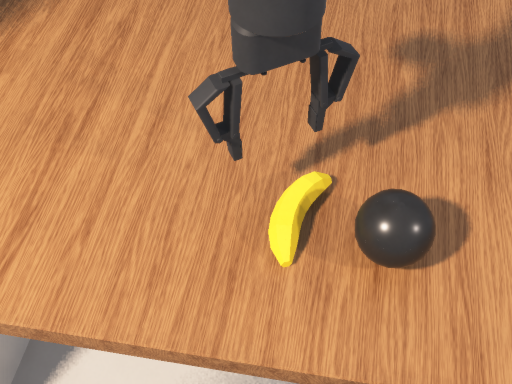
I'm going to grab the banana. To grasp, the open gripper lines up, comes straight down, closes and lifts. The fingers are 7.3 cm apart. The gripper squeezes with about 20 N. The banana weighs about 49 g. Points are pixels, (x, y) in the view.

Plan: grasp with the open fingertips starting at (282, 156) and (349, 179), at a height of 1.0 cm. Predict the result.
It slips out as the fingers close.
